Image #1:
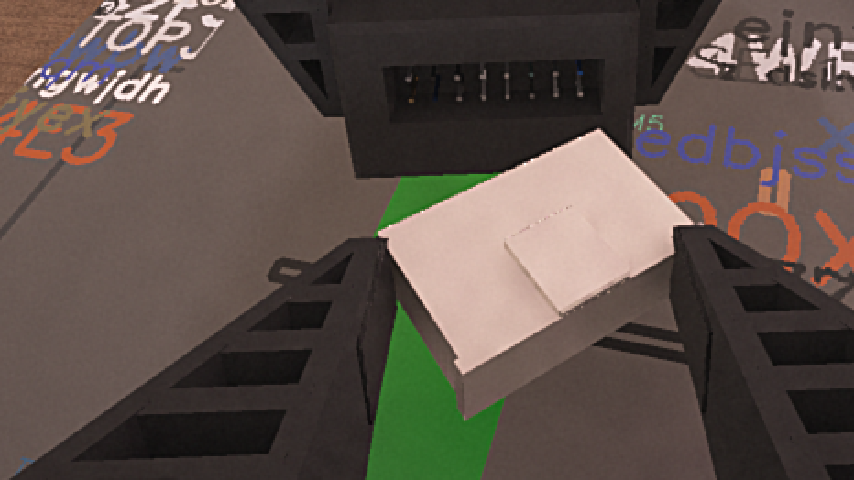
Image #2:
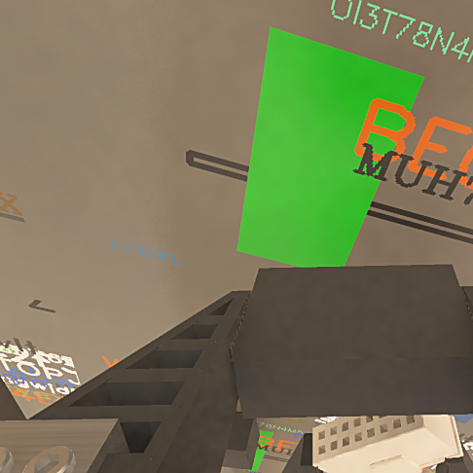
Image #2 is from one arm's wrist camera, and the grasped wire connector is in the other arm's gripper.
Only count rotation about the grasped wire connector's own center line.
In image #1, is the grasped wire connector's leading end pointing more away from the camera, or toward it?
Away

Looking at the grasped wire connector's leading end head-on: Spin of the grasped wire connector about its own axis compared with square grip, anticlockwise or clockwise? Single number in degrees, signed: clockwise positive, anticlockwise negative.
-4

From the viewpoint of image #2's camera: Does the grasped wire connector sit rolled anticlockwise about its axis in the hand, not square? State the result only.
Yes

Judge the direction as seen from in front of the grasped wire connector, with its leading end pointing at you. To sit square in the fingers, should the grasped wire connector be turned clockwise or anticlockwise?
Clockwise

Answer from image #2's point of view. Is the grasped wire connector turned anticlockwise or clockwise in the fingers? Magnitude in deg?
Anticlockwise, 4°
